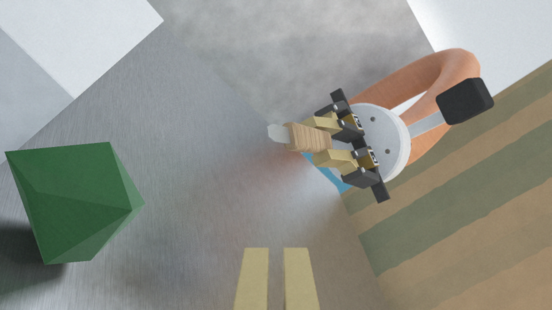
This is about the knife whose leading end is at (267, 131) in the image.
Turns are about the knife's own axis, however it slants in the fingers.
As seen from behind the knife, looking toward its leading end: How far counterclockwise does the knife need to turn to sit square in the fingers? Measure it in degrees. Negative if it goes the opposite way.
-15

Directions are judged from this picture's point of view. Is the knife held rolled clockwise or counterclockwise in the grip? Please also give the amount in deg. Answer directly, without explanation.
Clockwise, 15°

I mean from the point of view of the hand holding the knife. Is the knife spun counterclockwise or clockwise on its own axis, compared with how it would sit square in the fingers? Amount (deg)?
Counterclockwise, 15°
